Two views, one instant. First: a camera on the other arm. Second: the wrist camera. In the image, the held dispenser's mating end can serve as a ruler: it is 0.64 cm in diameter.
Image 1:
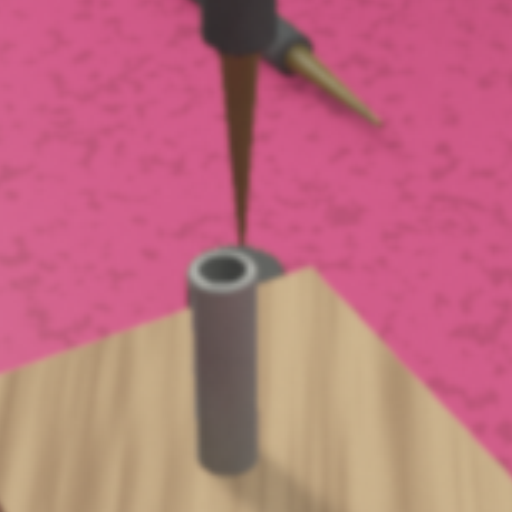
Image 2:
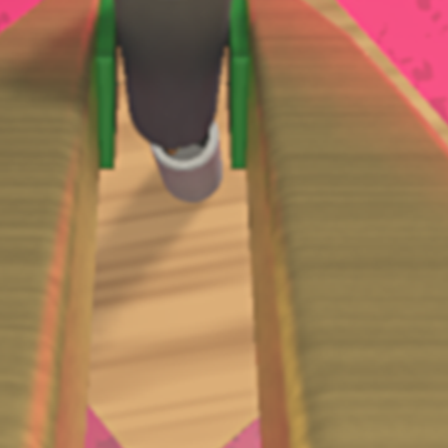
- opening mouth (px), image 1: [222, 269]
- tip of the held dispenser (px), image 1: [241, 243]
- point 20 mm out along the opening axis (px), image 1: [220, 161]
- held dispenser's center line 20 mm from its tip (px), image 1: [240, 129]
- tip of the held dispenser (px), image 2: [172, 150]
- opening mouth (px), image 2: [183, 135]
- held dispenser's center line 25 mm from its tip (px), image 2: [172, 120]
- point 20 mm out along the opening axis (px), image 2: [177, 111]
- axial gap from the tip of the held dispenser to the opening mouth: 6.3 mm
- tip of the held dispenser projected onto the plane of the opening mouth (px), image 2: [174, 157]
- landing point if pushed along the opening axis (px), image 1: [242, 276]
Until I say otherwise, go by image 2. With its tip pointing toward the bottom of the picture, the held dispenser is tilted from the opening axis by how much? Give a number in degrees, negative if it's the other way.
0
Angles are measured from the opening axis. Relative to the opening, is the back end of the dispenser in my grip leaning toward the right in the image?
Yes
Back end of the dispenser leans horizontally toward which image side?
Right
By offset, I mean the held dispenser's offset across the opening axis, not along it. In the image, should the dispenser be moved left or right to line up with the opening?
Right
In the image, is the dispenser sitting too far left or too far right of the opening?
Left
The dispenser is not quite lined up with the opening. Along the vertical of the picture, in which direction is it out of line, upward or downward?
Downward
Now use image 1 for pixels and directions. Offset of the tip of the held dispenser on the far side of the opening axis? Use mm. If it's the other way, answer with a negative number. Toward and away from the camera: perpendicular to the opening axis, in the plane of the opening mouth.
-2.0
